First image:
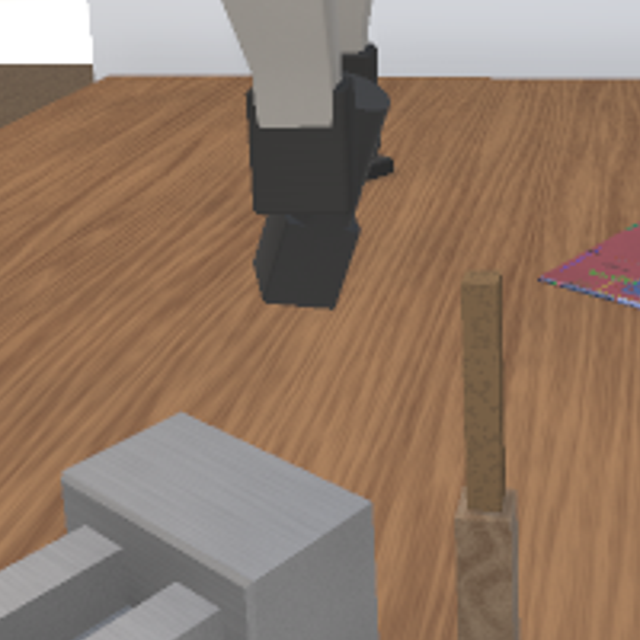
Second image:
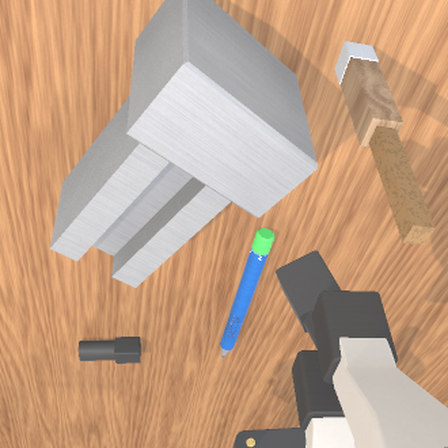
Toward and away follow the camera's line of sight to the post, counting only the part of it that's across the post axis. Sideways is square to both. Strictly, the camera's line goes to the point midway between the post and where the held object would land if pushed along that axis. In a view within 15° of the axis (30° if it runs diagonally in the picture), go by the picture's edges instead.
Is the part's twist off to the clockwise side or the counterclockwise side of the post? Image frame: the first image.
counterclockwise

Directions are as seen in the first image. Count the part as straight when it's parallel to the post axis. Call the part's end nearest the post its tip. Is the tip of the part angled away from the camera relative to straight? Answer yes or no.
yes

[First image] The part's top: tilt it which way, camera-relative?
Away from the camera.

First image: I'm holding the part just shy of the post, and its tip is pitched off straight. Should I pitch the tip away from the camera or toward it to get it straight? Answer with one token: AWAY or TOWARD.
TOWARD

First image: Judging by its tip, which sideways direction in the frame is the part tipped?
Left

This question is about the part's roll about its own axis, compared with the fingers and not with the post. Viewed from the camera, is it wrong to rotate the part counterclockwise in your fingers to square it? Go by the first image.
Yes

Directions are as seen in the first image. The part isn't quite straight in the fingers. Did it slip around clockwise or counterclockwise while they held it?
It slipped around counterclockwise, 24 degrees.

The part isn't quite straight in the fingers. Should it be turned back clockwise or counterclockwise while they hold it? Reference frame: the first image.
It should be turned back clockwise, 24 degrees.

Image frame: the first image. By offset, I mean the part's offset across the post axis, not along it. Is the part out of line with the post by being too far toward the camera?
Yes

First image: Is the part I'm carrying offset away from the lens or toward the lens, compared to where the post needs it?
It's offset toward the lens.

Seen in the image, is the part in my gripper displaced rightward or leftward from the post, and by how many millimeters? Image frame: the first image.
Leftward, 31.2 mm

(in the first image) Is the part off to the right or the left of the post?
It's off to the left.

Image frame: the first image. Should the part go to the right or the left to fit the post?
It should go to the right.
